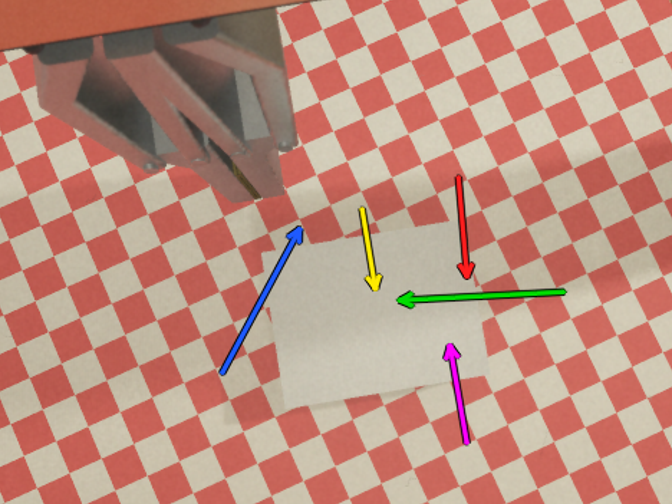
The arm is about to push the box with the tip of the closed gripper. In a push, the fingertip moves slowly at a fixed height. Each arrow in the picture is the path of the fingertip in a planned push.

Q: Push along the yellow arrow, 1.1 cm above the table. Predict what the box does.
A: It slides along with almost no turn.
